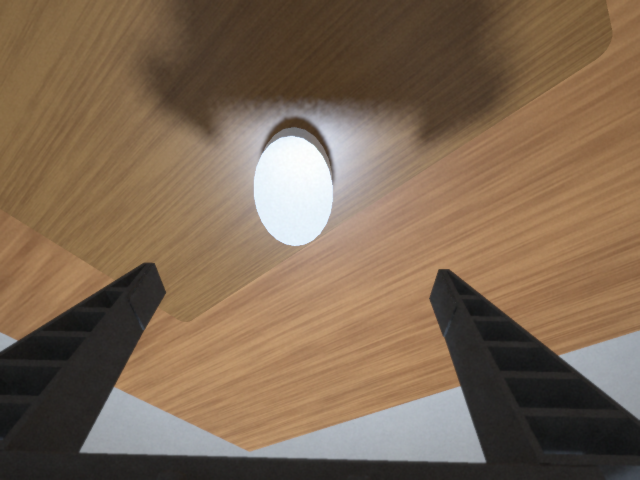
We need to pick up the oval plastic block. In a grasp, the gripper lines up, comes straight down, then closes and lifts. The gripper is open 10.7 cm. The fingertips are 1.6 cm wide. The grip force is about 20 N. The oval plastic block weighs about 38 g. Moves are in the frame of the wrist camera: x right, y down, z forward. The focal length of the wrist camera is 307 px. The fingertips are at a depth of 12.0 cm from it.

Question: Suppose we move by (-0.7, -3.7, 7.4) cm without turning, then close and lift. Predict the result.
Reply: It's held firmly, and lifts cleanly.

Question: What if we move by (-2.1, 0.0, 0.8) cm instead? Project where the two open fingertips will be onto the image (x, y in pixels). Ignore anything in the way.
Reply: (119, 275) and (375, 281)

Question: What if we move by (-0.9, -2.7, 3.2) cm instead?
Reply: (176, 216) and (391, 221)
